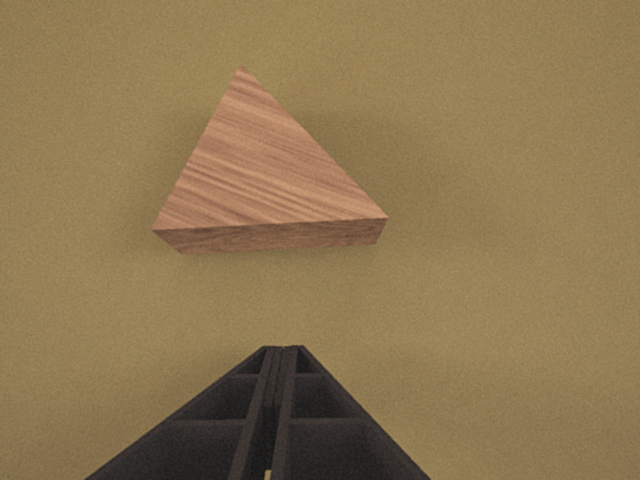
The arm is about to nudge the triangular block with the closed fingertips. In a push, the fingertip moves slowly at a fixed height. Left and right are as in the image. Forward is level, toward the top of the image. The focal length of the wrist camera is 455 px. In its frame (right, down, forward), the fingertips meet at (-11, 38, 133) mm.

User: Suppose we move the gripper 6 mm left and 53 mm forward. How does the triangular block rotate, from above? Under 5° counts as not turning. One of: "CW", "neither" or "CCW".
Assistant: neither

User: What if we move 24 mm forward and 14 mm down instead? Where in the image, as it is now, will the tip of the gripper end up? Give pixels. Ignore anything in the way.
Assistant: (288, 295)

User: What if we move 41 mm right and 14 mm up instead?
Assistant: (435, 372)

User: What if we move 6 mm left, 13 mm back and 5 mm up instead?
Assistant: (259, 422)
